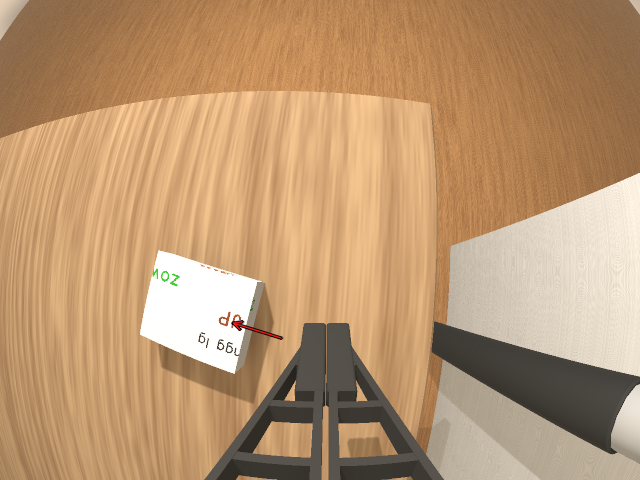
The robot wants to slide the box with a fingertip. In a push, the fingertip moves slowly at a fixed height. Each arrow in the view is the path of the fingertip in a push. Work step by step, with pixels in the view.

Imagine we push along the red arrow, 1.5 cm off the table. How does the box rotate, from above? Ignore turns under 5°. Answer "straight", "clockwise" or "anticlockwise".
Center of mass: (199, 309)
Path: (281, 338) to (233, 323)
The line of the push goes through the center of mass.
That leaves almost no lever to turn it.
Answer: straight
